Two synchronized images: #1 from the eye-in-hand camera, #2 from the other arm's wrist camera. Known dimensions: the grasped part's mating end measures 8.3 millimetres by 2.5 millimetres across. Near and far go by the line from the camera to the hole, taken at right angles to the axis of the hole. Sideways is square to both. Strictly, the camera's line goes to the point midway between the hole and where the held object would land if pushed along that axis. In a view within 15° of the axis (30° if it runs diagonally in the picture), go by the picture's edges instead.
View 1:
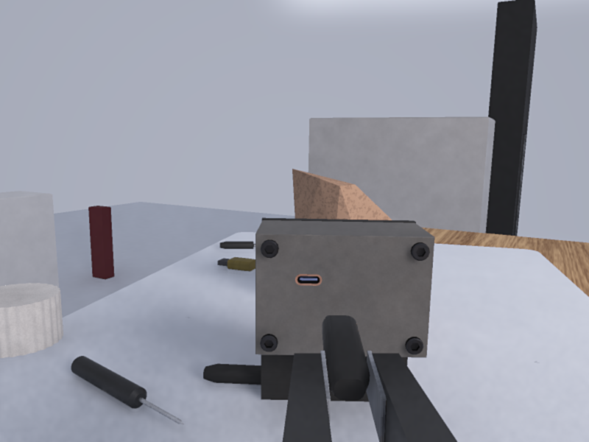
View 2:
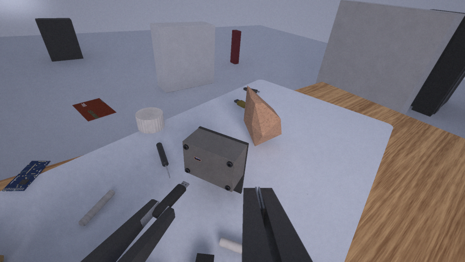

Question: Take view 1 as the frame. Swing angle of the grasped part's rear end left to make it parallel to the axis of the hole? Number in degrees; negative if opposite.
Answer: -1
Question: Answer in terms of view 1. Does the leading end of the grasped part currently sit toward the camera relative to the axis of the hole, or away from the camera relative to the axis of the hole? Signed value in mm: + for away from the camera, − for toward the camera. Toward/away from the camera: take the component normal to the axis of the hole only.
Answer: 4.2
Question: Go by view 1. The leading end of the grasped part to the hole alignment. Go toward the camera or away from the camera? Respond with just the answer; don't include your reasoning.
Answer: Toward
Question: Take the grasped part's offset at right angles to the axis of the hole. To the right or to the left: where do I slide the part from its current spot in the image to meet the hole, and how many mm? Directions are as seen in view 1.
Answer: To the left, 8.4 mm
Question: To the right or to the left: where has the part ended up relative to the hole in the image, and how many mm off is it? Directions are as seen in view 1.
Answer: To the right, 8.4 mm
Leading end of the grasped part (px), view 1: (338, 318)
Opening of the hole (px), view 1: (308, 279)
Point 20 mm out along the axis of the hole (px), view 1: (309, 295)
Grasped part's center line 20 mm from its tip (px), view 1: (342, 344)
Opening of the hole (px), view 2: (197, 159)
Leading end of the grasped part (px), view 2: (186, 182)
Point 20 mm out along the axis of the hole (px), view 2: (187, 169)
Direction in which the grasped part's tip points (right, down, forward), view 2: [0.44, -0.48, 0.76]
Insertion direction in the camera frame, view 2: [0.43, -0.49, 0.76]
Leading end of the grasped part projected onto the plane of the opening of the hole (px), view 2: (204, 163)
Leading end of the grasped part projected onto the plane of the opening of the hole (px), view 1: (331, 287)
